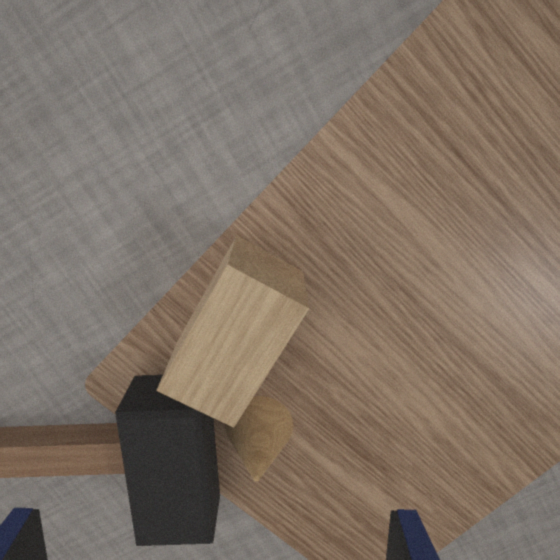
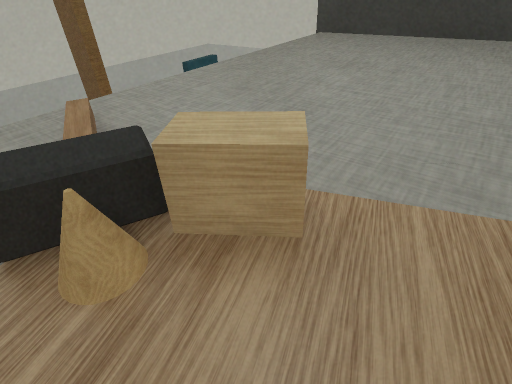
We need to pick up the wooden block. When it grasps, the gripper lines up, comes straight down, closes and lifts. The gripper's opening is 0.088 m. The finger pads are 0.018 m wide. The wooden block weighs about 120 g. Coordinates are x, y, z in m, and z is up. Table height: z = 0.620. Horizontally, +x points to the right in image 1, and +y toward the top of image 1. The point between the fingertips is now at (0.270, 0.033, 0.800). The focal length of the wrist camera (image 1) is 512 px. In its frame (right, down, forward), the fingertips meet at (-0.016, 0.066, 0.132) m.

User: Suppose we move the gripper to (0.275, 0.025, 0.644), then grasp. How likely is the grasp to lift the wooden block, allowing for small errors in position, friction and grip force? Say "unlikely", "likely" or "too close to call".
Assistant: too close to call
